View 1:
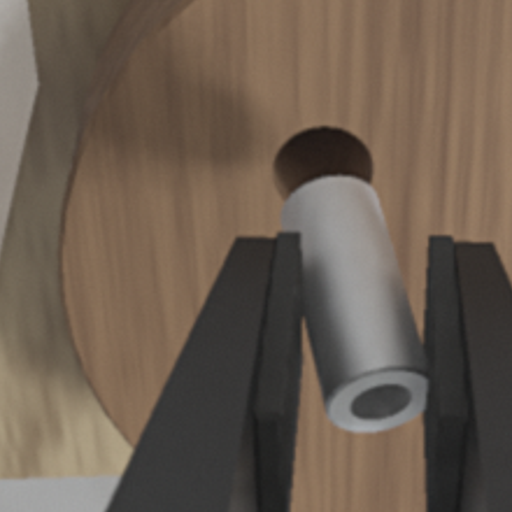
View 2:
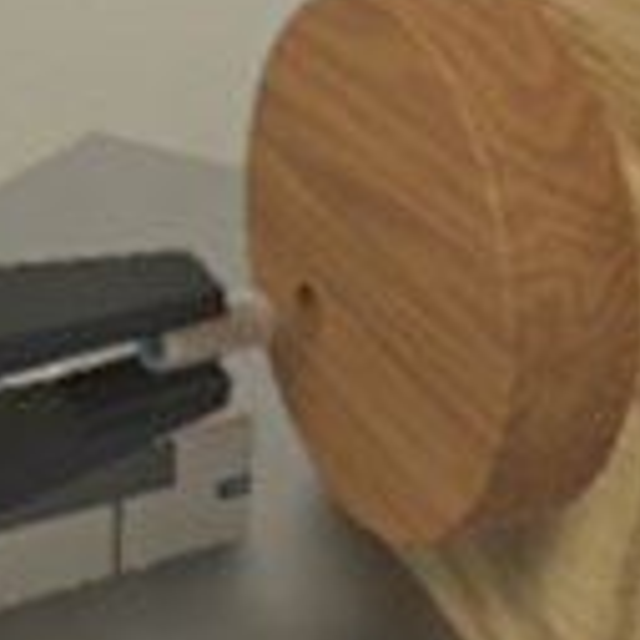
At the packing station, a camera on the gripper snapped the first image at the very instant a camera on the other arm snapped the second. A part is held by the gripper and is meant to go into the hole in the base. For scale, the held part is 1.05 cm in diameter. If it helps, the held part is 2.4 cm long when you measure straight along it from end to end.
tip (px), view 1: (329, 211)
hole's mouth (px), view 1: (322, 171)
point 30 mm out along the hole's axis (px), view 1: (345, 326)
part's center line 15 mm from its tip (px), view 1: (359, 323)
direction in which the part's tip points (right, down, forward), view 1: [-0.20, -0.79, 0.58]
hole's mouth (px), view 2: (308, 312)
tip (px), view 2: (255, 319)
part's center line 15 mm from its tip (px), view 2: (194, 332)
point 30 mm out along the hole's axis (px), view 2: (158, 337)
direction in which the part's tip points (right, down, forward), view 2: [0.73, -0.13, 0.67]
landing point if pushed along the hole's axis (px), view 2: (306, 310)
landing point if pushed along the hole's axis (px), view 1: (322, 164)
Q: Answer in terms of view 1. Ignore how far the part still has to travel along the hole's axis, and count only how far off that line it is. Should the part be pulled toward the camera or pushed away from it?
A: pushed
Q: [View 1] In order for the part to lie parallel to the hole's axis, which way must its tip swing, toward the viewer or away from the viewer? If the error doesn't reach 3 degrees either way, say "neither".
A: away
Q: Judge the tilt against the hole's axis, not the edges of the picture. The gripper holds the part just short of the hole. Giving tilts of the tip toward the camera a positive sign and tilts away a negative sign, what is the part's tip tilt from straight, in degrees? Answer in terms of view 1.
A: +18°
